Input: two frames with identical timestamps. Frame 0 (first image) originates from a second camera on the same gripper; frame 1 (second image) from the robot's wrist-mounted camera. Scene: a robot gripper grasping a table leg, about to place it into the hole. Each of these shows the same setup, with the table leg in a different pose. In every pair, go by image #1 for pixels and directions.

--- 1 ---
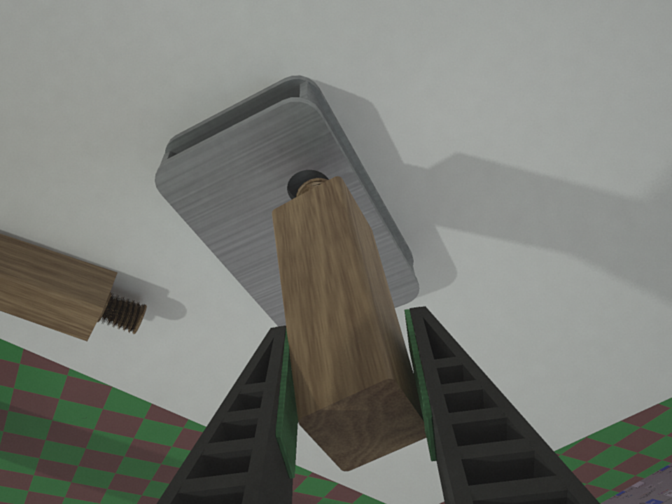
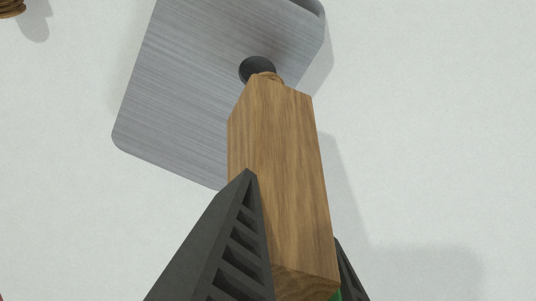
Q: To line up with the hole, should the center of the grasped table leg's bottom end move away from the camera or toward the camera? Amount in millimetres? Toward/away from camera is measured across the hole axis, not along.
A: Away, 4.5 mm

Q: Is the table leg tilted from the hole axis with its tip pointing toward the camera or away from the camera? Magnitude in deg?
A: Away, 7°

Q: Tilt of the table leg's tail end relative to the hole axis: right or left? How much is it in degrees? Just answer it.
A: Right, 5°
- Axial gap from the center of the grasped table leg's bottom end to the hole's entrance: 11.7 mm

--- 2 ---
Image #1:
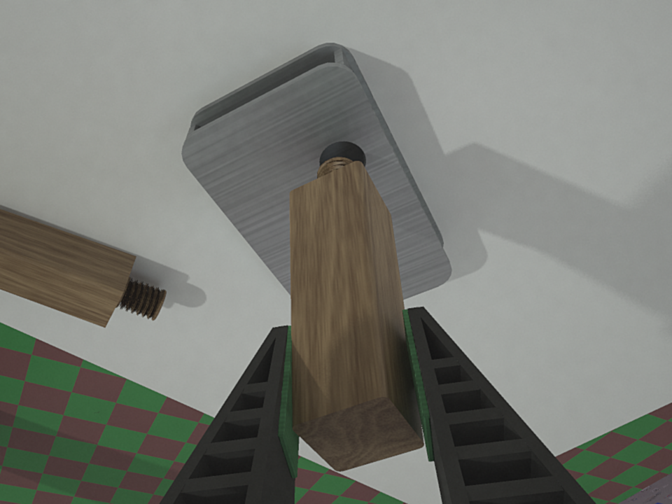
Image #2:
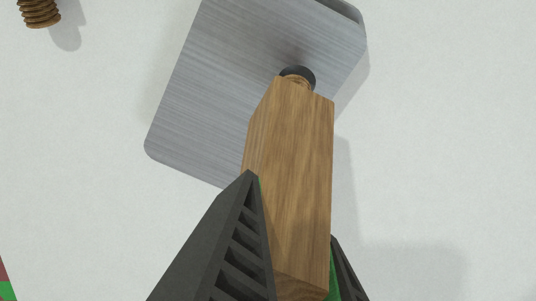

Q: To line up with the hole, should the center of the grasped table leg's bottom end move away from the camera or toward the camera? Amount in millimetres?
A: Away, 0.3 mm

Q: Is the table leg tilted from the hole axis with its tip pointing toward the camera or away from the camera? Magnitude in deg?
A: 0°

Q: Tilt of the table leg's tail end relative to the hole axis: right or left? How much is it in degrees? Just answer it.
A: 0°
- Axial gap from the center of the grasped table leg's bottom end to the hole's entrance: 9.3 mm

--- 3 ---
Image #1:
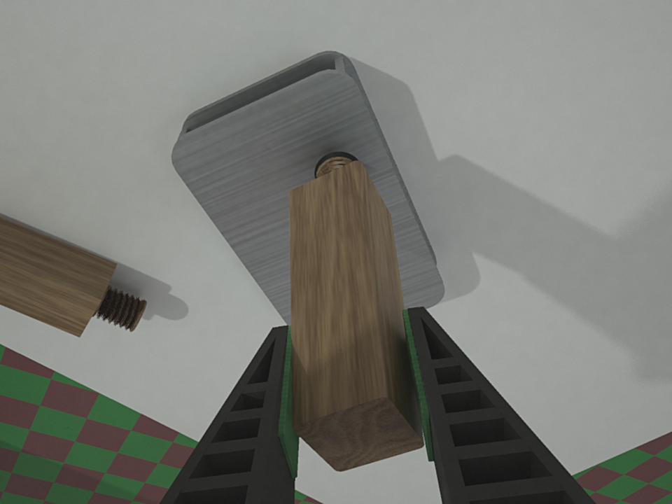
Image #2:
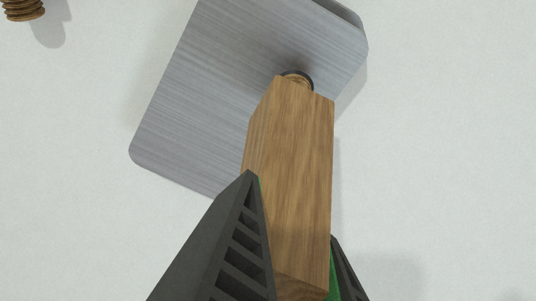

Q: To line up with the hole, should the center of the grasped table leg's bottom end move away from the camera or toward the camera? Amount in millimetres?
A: Toward, 0.1 mm

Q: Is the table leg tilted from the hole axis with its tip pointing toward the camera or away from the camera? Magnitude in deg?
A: Toward, 2°

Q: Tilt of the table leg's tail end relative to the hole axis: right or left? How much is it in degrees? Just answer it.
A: 0°
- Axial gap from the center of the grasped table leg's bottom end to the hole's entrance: 1.0 mm

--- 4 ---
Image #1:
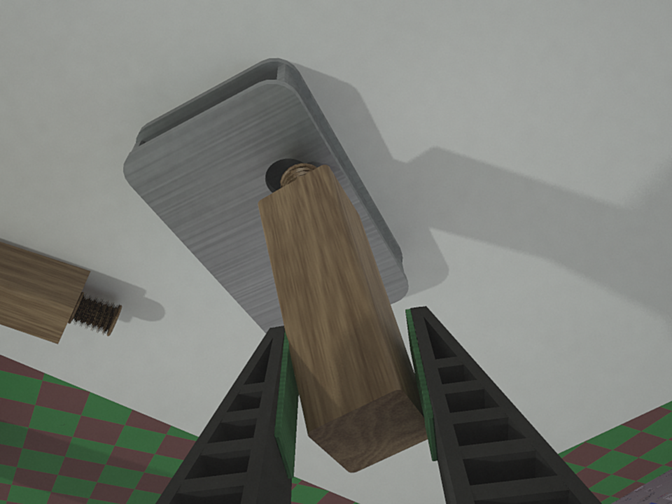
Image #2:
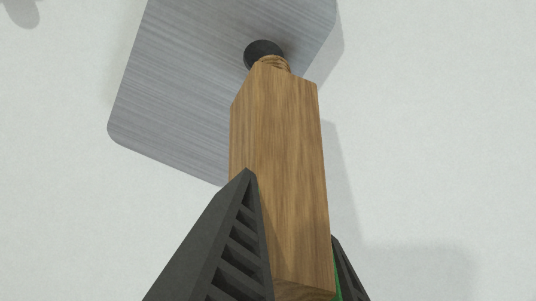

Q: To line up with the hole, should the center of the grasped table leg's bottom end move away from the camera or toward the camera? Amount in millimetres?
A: Away, 1.4 mm

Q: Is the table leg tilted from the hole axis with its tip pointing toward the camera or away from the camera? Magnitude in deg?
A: Away, 2°

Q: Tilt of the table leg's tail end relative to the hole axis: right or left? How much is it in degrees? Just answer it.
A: Right, 9°
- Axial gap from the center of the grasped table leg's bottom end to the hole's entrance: 3.5 mm
